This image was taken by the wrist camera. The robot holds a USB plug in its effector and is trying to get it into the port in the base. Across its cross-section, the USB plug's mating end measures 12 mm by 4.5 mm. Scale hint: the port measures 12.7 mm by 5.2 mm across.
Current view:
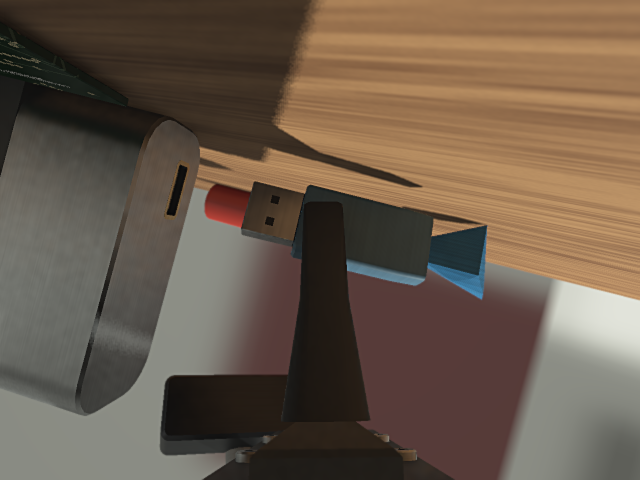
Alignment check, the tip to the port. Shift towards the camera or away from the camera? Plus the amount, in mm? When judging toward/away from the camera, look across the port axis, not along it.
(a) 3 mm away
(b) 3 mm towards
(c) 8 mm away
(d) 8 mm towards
c

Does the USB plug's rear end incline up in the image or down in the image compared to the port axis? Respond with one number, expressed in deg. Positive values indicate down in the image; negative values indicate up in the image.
-1

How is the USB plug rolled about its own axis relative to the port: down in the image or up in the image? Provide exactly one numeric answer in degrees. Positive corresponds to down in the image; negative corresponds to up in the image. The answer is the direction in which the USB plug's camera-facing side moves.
-19

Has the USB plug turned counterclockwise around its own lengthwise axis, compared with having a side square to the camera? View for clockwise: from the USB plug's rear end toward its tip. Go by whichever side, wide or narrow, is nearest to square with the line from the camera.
no

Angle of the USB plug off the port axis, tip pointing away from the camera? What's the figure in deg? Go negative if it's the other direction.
-11

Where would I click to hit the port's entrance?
(177, 190)

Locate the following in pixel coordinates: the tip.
(247, 207)

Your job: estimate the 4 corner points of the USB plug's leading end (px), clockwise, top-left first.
(254, 180), (253, 188), (240, 235), (240, 229)

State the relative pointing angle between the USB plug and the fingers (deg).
78°

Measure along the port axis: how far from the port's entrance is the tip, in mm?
20 mm

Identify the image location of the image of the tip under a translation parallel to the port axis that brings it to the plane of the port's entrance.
(164, 185)

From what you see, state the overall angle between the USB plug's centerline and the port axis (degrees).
11°
